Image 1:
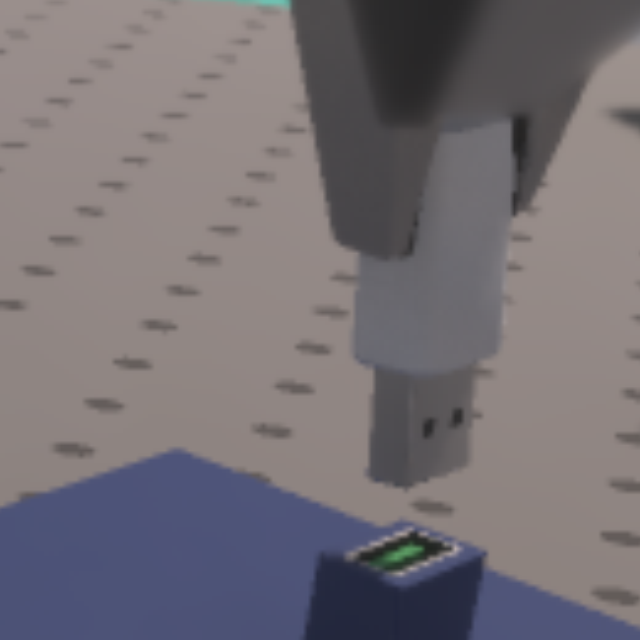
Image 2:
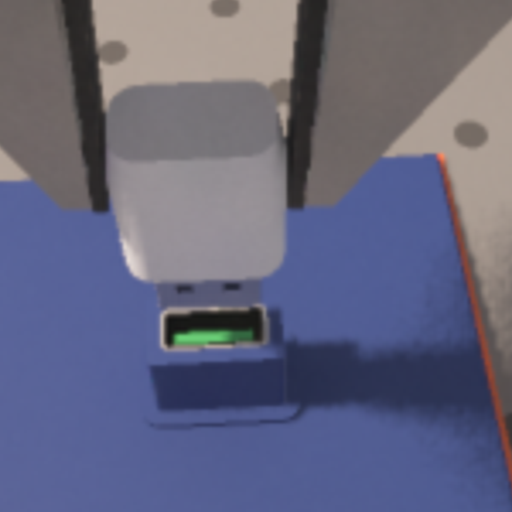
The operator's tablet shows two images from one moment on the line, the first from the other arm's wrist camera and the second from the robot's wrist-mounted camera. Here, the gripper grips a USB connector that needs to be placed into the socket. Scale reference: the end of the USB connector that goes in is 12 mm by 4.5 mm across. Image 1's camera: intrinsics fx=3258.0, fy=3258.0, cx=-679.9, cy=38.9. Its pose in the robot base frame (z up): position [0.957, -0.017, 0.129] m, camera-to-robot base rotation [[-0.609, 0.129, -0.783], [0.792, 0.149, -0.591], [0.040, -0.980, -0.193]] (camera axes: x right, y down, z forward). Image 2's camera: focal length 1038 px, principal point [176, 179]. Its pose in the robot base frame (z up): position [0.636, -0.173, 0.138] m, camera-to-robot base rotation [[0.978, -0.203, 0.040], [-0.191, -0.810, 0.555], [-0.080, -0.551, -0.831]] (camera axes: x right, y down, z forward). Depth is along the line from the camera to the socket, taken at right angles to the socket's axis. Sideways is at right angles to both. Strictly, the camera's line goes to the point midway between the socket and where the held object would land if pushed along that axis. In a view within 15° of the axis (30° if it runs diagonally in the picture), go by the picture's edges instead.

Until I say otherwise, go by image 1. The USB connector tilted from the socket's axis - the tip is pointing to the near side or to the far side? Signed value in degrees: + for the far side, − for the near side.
-3

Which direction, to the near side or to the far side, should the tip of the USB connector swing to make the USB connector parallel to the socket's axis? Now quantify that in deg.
far side, 3°

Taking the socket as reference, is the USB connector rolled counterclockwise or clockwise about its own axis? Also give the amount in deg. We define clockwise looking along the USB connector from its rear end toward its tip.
clockwise, 1°
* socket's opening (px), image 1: [403, 552]
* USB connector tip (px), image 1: [418, 473]
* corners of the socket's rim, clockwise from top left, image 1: [348, 556], [412, 531], [457, 548], [394, 574]
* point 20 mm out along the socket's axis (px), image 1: [438, 365]
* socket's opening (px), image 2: [214, 327]
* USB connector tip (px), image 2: [210, 291]
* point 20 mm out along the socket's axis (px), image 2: [204, 236]
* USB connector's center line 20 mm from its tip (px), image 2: [201, 207]
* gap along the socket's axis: 8.6 mm
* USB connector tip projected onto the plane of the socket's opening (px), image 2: [214, 327]
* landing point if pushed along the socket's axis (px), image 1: [403, 552]
